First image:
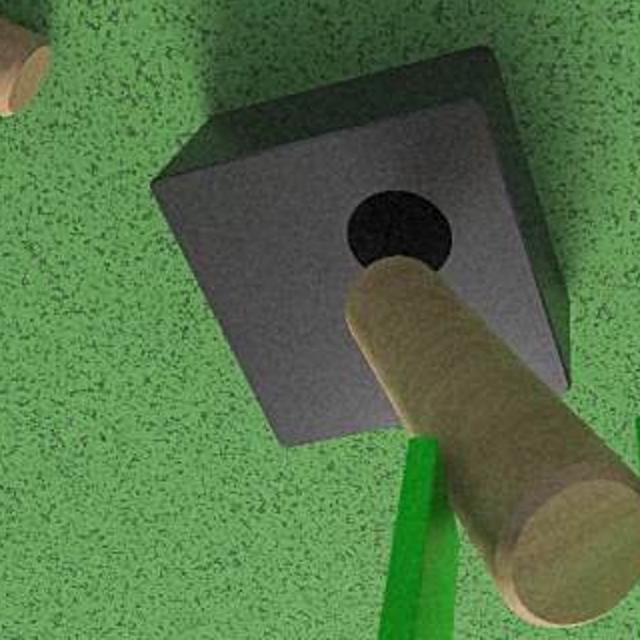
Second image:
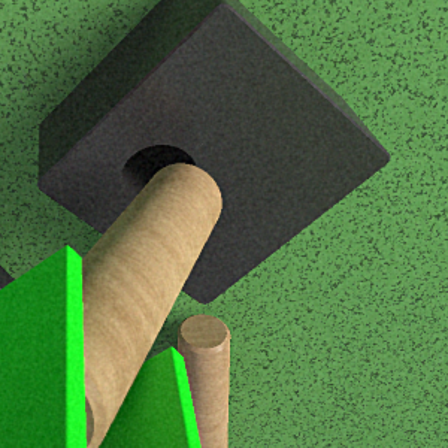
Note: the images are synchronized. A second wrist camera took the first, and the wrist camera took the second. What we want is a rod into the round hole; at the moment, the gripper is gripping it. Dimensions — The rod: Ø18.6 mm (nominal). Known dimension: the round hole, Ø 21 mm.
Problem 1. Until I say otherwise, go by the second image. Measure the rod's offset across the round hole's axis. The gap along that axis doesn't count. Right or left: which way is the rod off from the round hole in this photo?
It's off to the right.

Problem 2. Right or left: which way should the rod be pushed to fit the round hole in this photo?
It should be pushed to the left.

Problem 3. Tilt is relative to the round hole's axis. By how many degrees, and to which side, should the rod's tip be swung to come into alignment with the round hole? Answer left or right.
19.9 degrees, left

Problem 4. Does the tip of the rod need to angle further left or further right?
Further left

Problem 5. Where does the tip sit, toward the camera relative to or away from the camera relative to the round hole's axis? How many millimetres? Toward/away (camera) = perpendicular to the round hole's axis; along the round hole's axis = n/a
toward, 2.4 mm

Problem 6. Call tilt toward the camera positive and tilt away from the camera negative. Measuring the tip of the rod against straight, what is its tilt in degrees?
-19.5°

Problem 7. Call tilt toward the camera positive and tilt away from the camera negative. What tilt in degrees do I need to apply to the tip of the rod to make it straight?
+19.5°
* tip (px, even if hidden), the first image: (393, 302)
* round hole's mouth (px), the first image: (399, 237)
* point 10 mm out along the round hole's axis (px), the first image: (391, 264)
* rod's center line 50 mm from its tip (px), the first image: (479, 414)
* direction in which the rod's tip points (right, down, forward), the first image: [-0.36, -0.18, 0.92]
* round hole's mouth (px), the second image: (159, 178)
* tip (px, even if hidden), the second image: (185, 197)
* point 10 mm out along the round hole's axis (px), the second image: (164, 199)
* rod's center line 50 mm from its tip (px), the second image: (119, 293)
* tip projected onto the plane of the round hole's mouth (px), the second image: (175, 166)
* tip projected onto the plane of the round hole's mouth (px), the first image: (405, 262)
